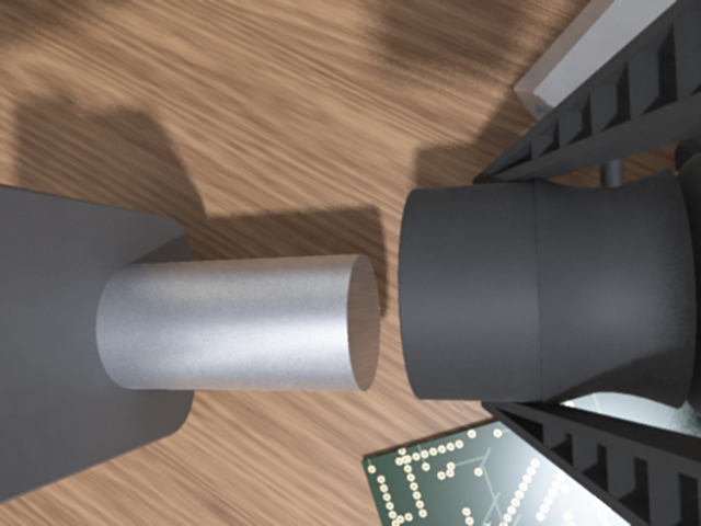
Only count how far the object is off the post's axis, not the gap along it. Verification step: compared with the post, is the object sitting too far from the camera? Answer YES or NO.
NO
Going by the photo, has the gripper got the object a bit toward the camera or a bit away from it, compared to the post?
A bit toward the camera, 5.9 mm.
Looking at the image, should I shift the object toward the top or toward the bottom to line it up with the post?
Shift it toward the bottom of the image.
